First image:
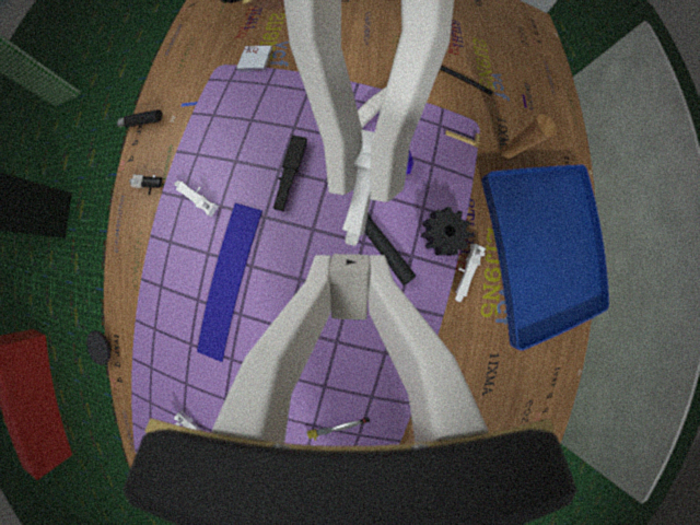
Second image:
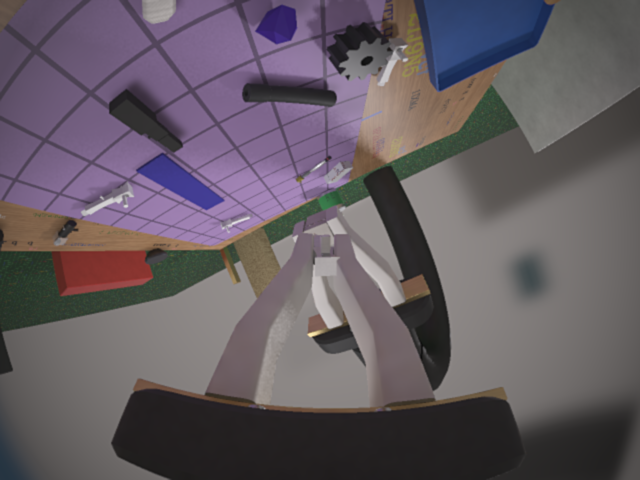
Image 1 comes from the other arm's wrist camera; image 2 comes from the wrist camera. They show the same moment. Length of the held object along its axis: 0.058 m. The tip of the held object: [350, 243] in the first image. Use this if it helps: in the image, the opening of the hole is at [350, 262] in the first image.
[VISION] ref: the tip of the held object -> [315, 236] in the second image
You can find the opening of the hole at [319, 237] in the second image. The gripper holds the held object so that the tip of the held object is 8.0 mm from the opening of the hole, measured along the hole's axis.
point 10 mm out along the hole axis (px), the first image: [350, 244]
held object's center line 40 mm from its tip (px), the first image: [369, 168]
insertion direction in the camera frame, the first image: [0.00, 0.89, 0.46]
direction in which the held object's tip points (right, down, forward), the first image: [-0.23, 0.89, 0.38]
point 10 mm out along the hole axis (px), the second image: [318, 243]
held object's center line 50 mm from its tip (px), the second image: [325, 261]
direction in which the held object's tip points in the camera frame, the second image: [-0.12, -0.29, 0.95]
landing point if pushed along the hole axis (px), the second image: [316, 231]
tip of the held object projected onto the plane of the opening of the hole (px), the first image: [350, 257]
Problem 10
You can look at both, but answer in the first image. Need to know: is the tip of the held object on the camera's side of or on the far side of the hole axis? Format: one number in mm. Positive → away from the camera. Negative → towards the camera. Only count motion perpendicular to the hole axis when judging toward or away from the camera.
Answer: +5.3
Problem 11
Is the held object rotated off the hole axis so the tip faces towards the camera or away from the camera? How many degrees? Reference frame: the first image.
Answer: towards, 4.3°
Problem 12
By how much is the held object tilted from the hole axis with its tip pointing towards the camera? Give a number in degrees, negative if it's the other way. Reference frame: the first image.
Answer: +4.3
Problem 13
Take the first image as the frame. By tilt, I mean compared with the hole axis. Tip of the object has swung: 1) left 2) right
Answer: 1
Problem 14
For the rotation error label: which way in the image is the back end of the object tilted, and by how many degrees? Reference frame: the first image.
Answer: Right, 13.0°
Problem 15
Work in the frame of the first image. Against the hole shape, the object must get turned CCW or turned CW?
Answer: CCW
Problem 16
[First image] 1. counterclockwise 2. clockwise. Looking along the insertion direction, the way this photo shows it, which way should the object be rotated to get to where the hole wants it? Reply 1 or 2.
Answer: 1
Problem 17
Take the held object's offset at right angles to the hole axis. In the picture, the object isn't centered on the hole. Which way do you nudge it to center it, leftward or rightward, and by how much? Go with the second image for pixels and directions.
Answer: Rightward, 2.9 mm
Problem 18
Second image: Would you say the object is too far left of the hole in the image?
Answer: Yes
